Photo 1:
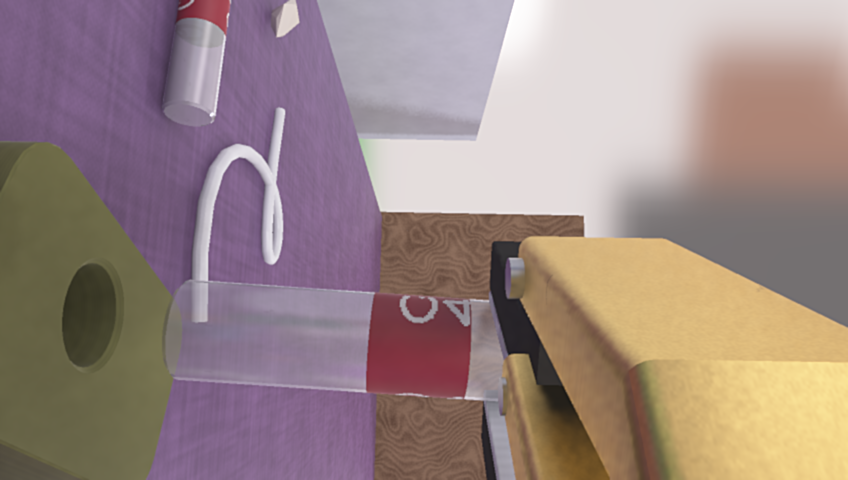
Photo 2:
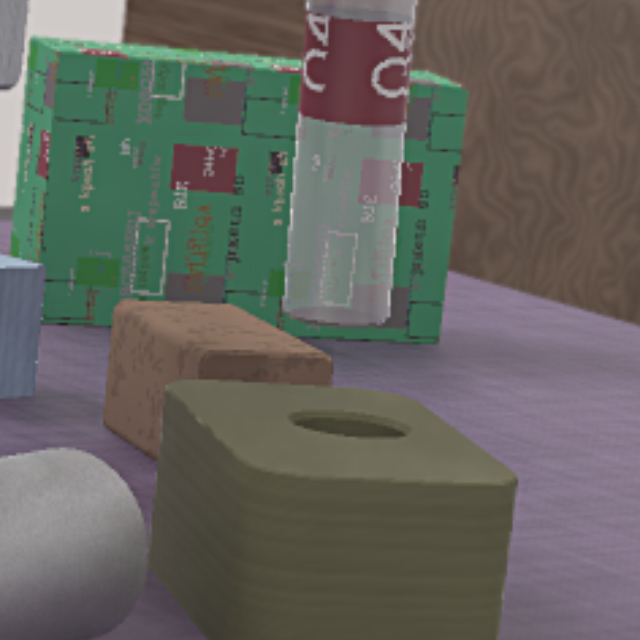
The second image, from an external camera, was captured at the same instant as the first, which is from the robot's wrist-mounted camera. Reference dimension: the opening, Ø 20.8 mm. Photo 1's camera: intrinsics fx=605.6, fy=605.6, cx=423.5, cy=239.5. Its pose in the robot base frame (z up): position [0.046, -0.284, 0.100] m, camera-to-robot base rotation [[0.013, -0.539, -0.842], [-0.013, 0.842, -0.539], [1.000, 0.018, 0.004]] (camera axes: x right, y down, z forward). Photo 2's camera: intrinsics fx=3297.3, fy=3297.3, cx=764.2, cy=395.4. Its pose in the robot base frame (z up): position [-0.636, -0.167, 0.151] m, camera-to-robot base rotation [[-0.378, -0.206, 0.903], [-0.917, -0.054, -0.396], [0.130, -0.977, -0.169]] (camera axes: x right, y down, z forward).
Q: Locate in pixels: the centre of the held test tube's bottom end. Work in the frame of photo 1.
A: (180, 328)
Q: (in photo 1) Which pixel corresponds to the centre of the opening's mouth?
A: (96, 314)
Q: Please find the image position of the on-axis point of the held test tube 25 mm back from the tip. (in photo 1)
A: (309, 337)
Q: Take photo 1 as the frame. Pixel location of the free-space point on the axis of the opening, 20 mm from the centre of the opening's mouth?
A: (195, 316)
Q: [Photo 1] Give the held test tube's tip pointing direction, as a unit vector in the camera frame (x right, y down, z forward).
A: [-1.00, -0.07, -0.02]
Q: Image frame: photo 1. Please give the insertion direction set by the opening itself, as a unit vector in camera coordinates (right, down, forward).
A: [-1.00, -0.02, 0.00]
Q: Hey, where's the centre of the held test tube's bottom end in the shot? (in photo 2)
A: (335, 317)
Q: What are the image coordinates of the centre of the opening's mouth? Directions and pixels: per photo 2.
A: (350, 424)
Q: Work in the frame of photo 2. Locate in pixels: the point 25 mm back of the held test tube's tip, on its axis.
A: (346, 182)
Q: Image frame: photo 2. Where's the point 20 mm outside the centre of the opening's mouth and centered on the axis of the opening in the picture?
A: (362, 316)
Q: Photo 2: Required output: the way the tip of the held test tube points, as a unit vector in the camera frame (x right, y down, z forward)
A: [-0.11, 0.97, 0.22]
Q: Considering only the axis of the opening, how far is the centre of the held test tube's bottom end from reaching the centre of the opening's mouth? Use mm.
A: 19.0 mm
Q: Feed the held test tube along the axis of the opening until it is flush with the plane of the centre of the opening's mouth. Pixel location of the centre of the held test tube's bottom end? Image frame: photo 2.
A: (324, 419)
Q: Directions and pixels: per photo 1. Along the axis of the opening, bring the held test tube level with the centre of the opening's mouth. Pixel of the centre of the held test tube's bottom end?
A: (82, 327)
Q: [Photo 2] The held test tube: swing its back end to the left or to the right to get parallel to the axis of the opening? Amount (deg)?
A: 2 degrees right
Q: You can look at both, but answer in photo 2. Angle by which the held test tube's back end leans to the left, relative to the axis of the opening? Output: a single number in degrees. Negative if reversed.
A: 2
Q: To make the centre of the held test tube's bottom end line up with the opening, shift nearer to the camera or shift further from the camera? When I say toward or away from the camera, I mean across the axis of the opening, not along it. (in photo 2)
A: nearer
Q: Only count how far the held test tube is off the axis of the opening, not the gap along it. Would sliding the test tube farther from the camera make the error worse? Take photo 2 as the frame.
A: Yes
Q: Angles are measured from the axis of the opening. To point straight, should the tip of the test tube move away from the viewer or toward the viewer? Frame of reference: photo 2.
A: toward
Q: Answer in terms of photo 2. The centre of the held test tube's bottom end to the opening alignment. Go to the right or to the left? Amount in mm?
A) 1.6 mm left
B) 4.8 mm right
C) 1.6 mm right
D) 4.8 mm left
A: B
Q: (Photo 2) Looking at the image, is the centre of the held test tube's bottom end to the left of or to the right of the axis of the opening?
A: left
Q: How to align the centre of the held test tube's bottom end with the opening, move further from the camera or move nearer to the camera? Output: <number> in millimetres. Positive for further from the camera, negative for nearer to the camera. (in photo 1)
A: 4.5
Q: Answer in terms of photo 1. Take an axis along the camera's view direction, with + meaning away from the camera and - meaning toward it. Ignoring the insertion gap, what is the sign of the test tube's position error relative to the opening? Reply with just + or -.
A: -
